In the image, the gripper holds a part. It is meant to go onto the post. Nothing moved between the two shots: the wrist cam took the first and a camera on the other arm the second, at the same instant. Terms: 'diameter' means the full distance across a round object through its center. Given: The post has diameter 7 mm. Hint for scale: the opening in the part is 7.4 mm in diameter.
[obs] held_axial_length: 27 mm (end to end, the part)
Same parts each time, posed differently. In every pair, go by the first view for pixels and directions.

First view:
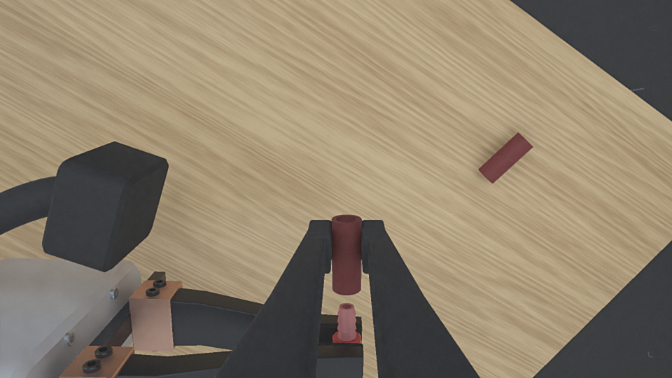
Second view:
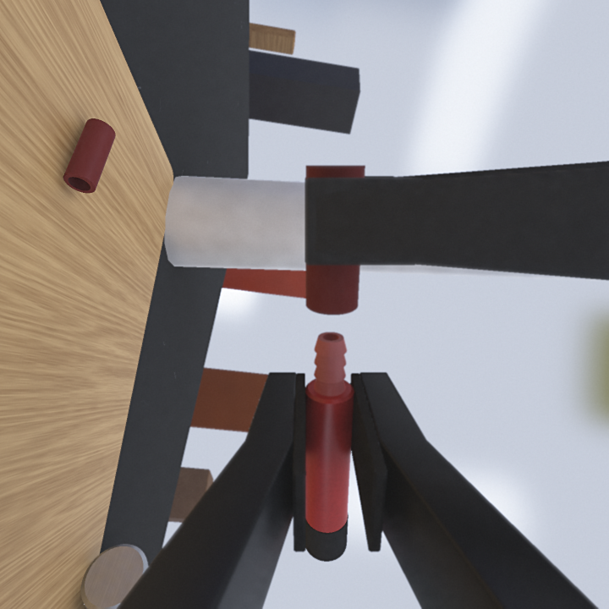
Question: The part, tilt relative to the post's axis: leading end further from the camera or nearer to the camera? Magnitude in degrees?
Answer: 0°
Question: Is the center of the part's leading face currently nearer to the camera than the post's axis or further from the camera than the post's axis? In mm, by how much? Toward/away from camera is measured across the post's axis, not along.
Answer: 0 mm
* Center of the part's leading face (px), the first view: [346, 289]
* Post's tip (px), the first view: [346, 306]
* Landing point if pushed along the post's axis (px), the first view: [346, 306]

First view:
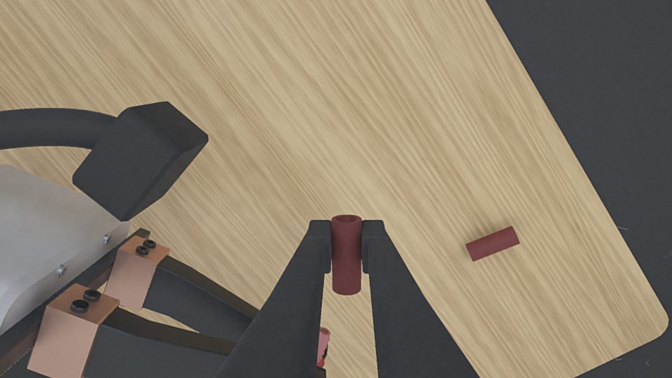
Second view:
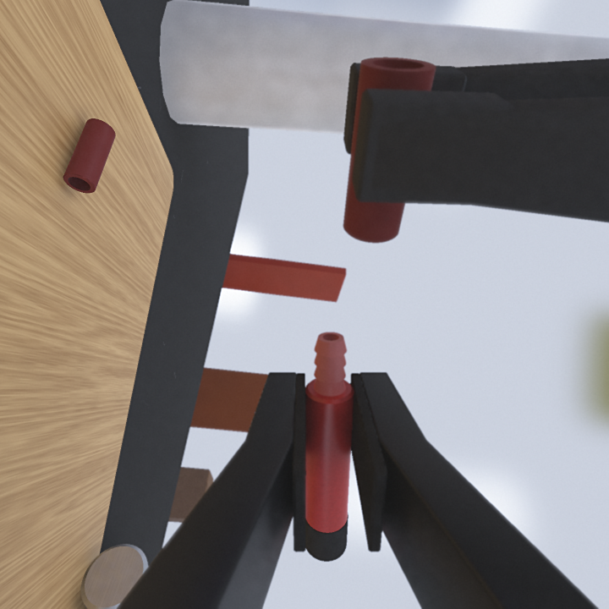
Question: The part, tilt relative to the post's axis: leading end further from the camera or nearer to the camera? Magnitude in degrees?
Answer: Further, 6°
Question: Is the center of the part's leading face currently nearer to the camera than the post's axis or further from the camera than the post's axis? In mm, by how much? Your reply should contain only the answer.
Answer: Nearer, 7 mm
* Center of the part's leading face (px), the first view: [346, 289]
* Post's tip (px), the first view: [323, 330]
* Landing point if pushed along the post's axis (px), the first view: [324, 340]
